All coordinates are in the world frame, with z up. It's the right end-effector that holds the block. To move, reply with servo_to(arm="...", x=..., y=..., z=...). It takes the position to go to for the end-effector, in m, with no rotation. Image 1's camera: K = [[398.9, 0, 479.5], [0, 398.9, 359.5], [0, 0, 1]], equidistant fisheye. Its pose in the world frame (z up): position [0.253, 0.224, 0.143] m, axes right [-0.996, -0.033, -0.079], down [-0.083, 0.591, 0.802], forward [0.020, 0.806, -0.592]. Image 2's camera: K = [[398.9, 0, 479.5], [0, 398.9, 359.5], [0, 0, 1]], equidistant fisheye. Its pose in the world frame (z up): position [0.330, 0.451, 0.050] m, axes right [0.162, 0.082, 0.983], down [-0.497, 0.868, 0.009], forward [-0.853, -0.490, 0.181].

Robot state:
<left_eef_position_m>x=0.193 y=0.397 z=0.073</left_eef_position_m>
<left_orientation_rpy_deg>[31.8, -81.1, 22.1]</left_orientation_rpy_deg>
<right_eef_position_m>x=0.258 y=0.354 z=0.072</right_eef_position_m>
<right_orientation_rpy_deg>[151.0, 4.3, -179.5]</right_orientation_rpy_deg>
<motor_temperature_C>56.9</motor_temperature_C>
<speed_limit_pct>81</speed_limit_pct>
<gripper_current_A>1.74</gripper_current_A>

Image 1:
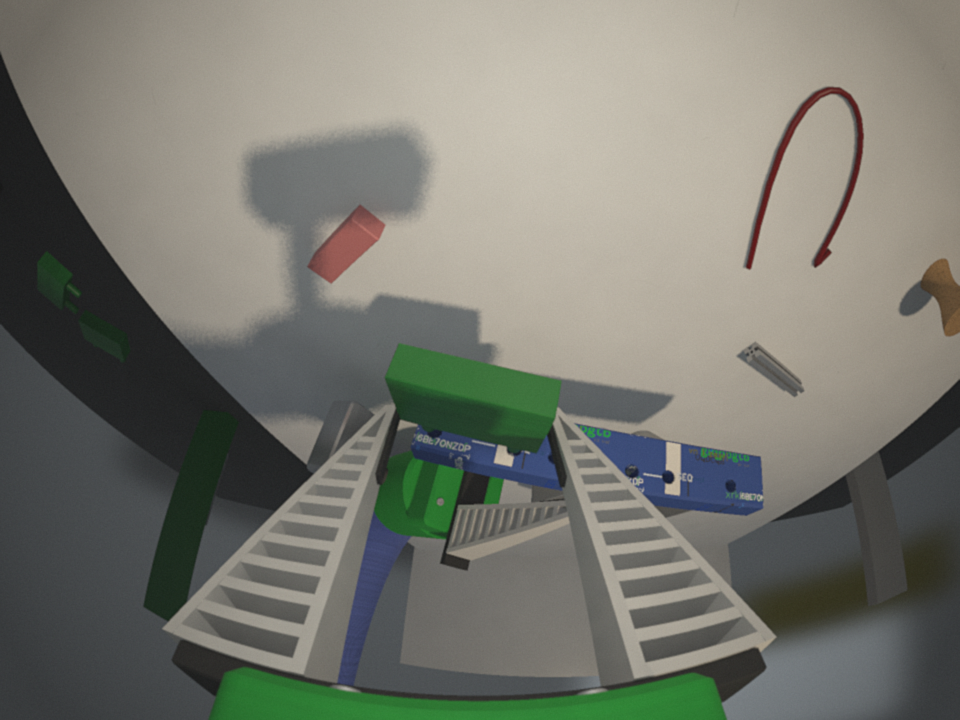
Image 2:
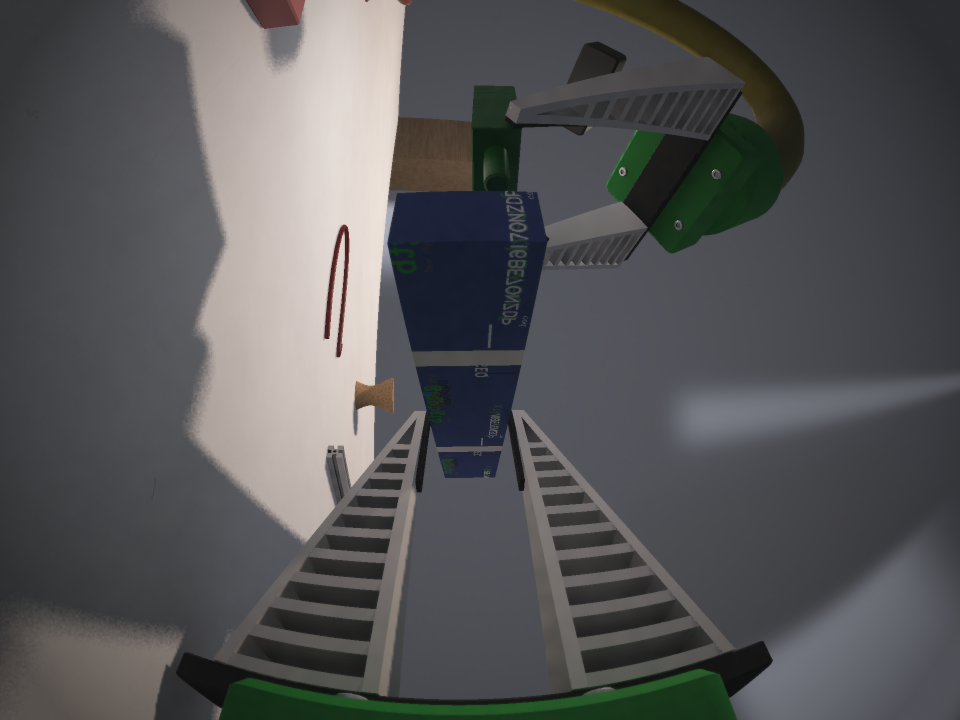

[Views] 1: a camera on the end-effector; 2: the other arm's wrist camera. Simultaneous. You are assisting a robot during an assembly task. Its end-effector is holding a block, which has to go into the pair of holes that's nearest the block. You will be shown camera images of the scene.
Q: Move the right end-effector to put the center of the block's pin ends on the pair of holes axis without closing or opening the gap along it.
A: servo_to(arm="right", x=0.257, y=0.354, z=0.069)

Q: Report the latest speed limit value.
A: 81%
